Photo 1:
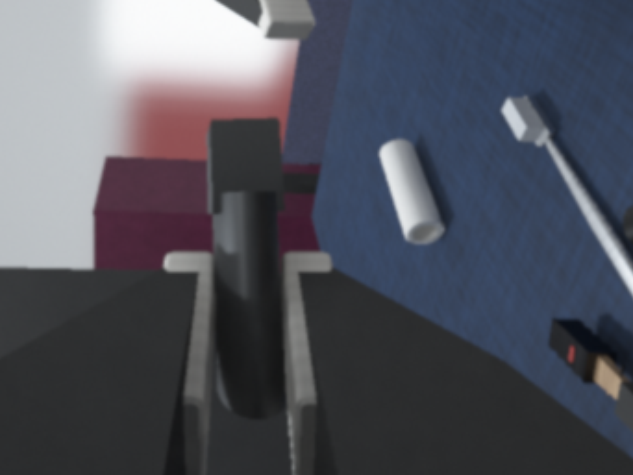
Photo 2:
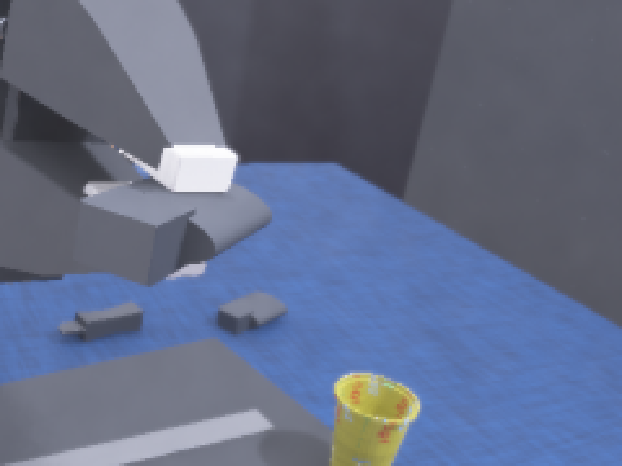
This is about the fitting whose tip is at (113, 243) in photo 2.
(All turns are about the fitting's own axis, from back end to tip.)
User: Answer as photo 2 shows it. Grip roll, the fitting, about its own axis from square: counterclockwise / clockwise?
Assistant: counterclockwise

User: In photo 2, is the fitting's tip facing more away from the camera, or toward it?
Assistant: toward

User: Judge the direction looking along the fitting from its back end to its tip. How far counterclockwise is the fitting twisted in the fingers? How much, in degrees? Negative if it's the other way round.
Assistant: -5.5
